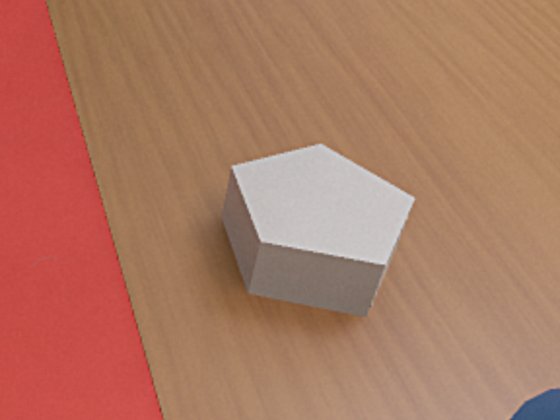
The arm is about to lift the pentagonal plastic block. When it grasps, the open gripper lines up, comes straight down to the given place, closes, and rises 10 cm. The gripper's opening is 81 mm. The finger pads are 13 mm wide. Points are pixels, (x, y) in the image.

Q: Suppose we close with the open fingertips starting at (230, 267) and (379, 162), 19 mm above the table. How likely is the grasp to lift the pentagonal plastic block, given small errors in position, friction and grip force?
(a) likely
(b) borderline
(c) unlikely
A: a
